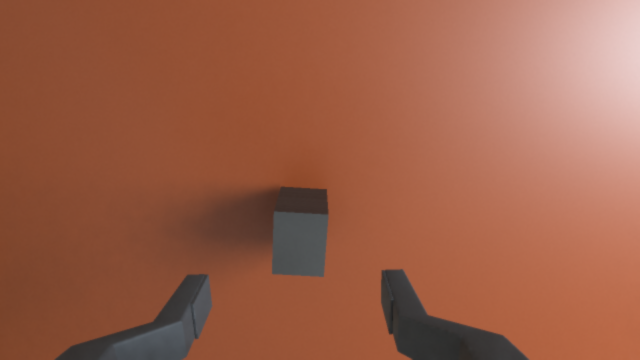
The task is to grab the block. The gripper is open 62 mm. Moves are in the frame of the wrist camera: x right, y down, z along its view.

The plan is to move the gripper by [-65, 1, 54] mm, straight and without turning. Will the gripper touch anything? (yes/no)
yes
